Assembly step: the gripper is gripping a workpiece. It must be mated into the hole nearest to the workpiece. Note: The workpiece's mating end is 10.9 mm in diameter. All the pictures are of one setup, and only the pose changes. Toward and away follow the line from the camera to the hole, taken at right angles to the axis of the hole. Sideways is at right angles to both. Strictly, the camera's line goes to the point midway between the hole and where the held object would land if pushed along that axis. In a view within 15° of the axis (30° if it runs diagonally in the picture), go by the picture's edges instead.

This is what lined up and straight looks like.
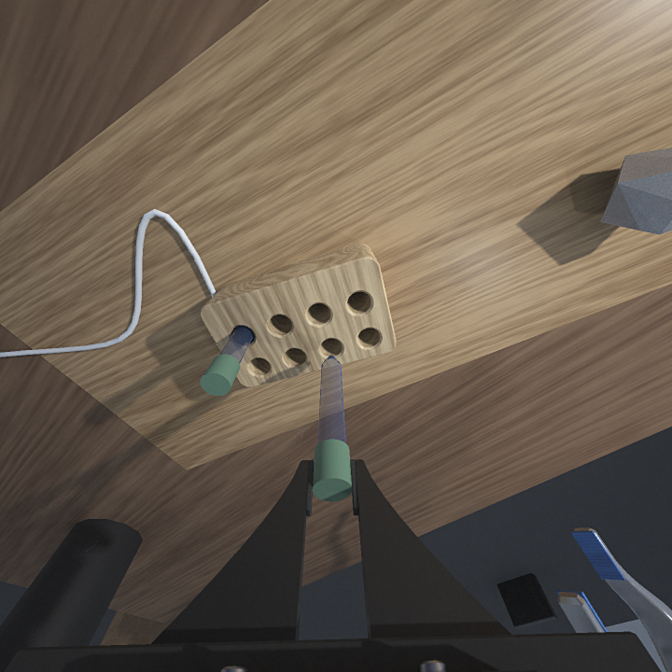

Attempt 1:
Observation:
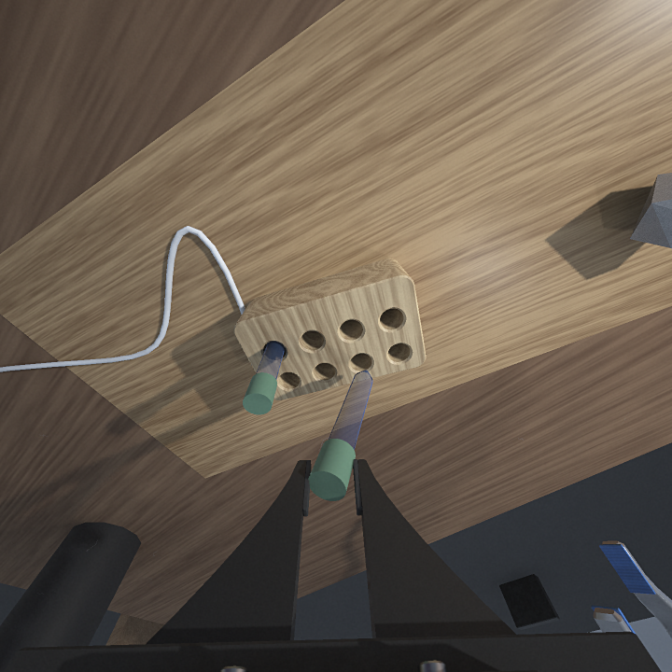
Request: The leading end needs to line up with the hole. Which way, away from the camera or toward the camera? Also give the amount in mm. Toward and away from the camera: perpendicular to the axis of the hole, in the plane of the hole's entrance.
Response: 0 mm
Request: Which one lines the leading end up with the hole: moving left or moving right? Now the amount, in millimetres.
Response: 2 mm left

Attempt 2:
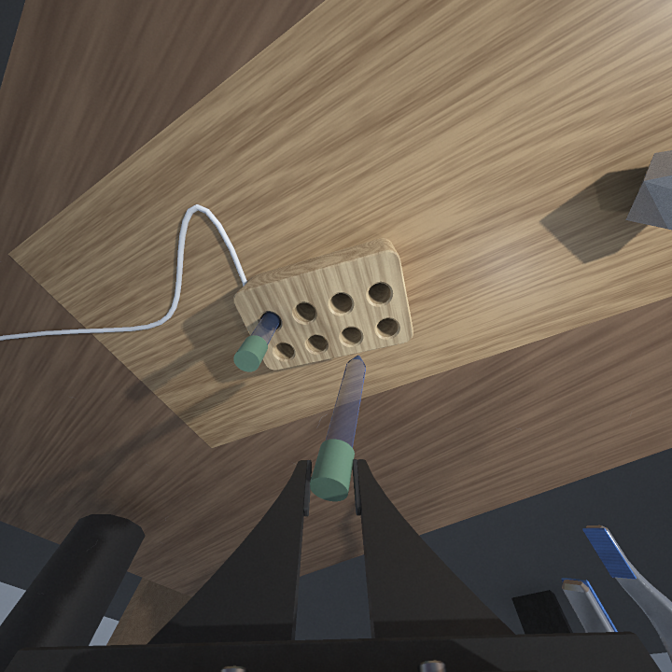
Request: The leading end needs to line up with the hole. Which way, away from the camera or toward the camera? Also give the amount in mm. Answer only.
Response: 0 mm
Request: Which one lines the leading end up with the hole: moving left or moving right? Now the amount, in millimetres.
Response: 4 mm left

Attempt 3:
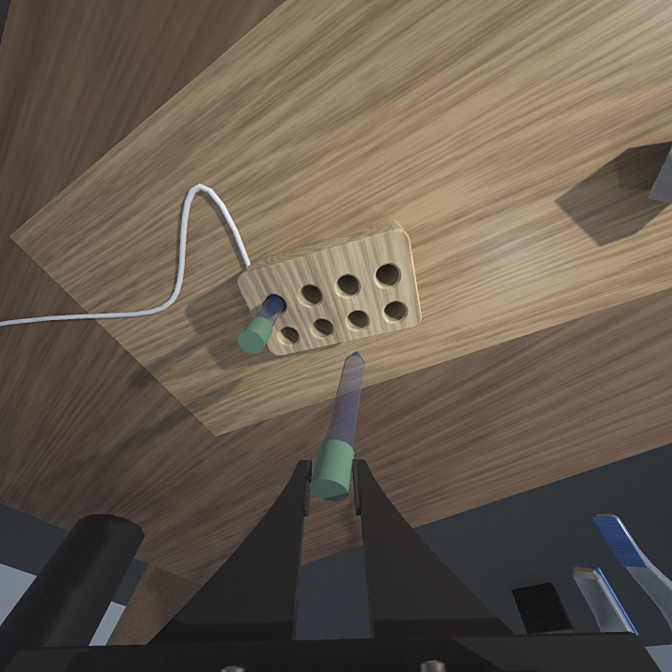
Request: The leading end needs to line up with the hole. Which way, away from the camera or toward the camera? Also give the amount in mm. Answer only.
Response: 8 mm toward
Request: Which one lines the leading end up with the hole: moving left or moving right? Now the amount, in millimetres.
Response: 0 mm

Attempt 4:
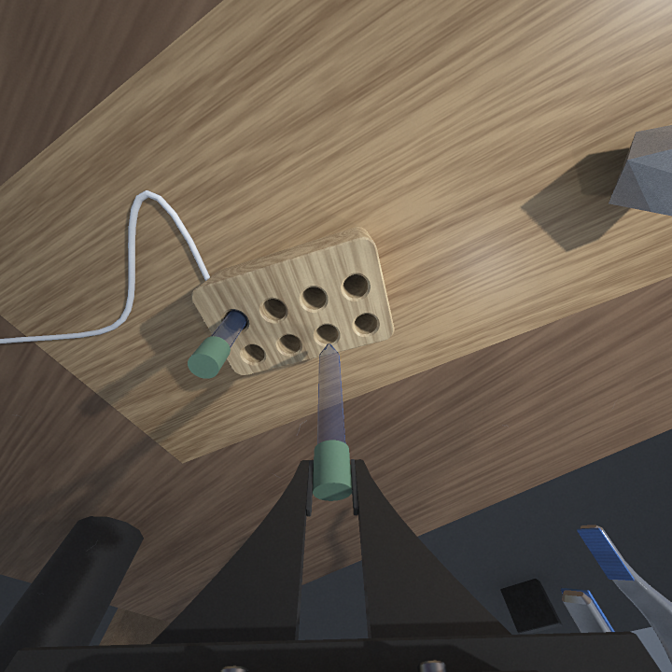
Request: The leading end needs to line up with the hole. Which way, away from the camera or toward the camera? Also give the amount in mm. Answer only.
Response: 1 mm toward
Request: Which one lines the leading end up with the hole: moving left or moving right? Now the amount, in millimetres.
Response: 2 mm left

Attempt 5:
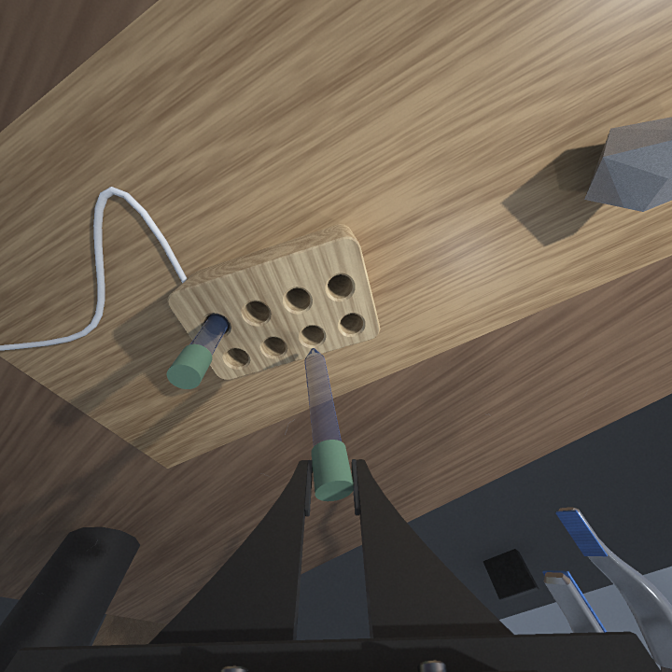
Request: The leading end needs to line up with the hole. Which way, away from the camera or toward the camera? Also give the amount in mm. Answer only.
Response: 5 mm toward
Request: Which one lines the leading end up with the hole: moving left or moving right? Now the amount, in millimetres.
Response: 1 mm left

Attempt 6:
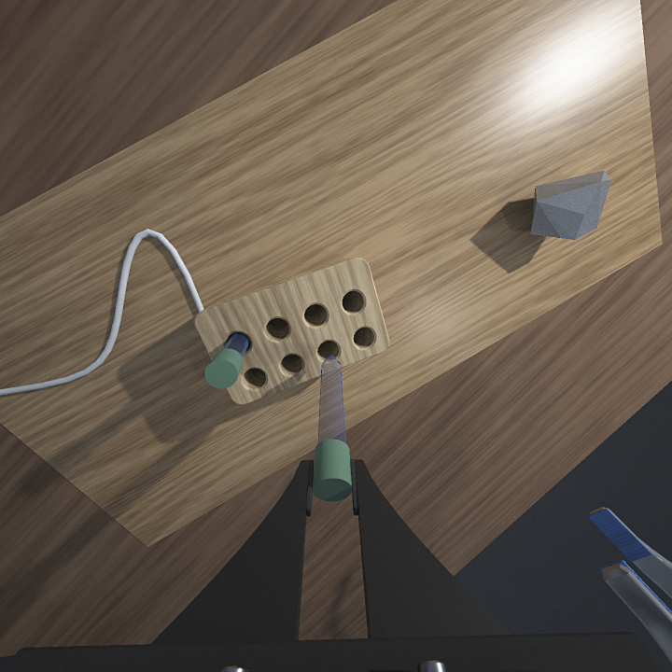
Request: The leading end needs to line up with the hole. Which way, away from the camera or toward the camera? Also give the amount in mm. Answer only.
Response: 0 mm
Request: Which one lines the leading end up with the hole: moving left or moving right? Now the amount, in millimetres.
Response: 0 mm

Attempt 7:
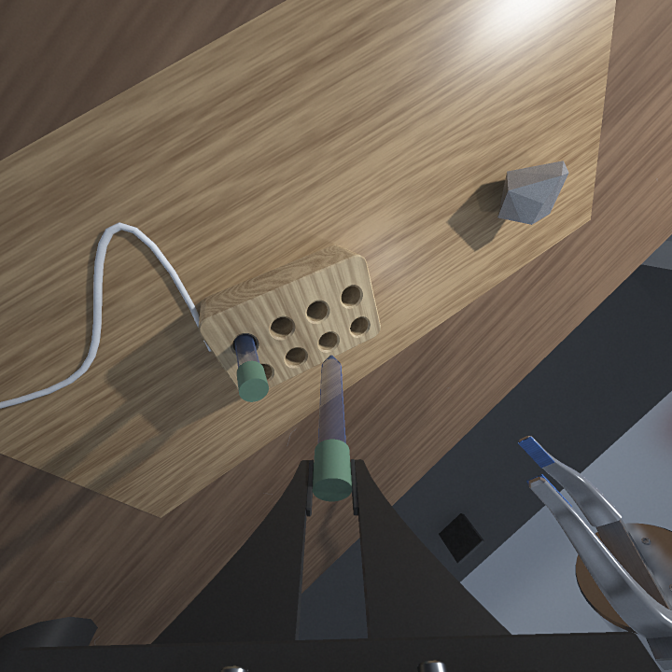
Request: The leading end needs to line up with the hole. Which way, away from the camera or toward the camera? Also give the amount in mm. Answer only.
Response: 7 mm away
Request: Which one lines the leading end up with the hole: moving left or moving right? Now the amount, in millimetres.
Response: 4 mm right
